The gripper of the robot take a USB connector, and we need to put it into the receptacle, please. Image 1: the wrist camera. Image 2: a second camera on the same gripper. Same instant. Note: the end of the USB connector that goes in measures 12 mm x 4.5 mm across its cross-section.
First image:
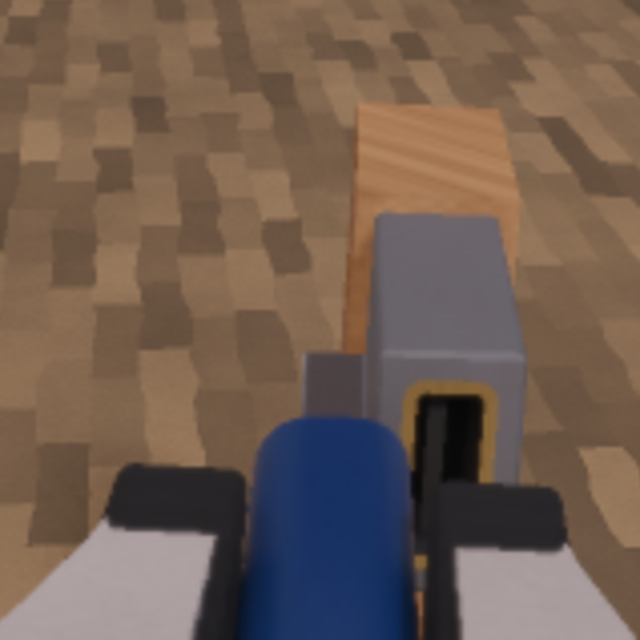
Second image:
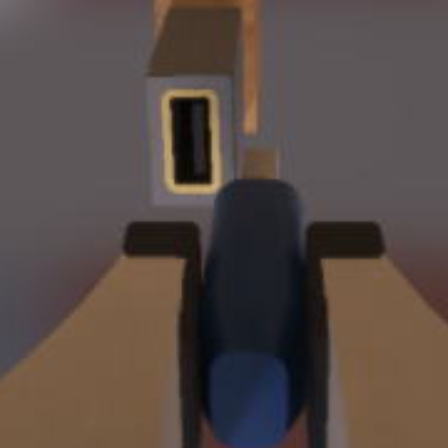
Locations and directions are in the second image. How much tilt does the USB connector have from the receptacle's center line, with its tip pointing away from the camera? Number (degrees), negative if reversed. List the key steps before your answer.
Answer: Tip at (261, 192)
30 mm back along its center line: (253, 324)
If it were straight, that would be at (254, 330)
The difference has a component of 5.6 px towards the camera
At about 8.38 px/mm, that's 5.6 / 8.38 = 0.7 mm
Its tail end leans asin(0.7 / 30) = 1° that way, so its tip points away from the camera
Answer: 1
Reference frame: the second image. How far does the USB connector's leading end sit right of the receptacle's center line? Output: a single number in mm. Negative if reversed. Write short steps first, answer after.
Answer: Tip at (261, 192), receptacle at (191, 141)
Gap along the axis ≈ 3.9 mm
Pushed straight in, it lands at (262, 178)
Its miss has a component of 74.6 px right
Scale that way ≈ 7.75 px/mm
Offset = 74.6 / 7.75 = 9.6 mm
Answer: 9.6
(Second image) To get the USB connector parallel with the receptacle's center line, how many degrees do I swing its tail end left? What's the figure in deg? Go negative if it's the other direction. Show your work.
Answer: Tip at (261, 192)
30 mm back along its center line: (253, 324)
If it were straight, that would be at (254, 330)
The difference has a component of 2.3 px left
At about 10.01 px/mm, that's 2.3 / 10.01 = 0.2 mm
Its tail end leans asin(0.2 / 30) = 0° that way
Answer: 0
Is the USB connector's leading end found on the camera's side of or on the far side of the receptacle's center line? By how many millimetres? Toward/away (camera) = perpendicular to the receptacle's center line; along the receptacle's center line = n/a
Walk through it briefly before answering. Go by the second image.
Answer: The second image: tip at (261, 192), receptacle at (191, 141)
The first image: tip at (329, 430), receptacle at (445, 475)
Let g be the gap along the axis, d the offset away from the second image's camera, and s the offset to the right in the second image
s ≈ 9.6 mm
In the second image it looks 4.6 mm out along the axis: 0.43 g + 0.9 d - 0.07 s = 4.6
In the first image it looks -3.9 mm out along the axis: 0.49 g - 0.84 d - 0.25 s = -3.9
Solving: g = 3.8 mm, d = 4.0 mm
Answer: far side, 4.0 mm
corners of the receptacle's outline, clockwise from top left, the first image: (417, 392), (485, 394), (473, 556), (405, 555)
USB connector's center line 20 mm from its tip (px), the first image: (324, 604)
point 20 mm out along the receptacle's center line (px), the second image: (176, 216)
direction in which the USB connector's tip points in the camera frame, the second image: [0.10, -0.36, 0.93]
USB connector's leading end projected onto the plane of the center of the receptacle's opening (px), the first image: (330, 404)
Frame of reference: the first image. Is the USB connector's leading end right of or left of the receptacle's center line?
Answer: left
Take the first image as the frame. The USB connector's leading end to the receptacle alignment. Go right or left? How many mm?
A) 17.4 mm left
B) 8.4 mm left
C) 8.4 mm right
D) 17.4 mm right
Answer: C
